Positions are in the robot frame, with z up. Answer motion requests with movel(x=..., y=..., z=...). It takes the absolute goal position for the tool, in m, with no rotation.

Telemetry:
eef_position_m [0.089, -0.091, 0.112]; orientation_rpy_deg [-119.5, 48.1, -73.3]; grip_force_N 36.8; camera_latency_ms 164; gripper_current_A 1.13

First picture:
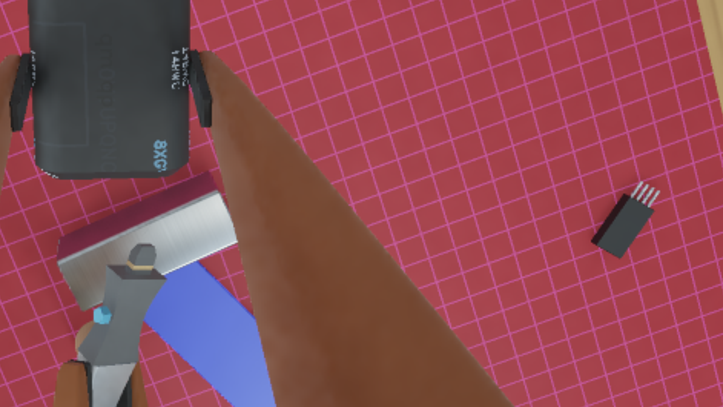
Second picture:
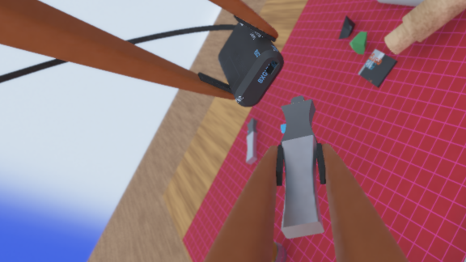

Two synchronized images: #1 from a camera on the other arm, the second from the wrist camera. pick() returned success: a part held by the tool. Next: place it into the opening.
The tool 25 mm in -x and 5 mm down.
movel(x=0.064, y=-0.091, z=0.107)
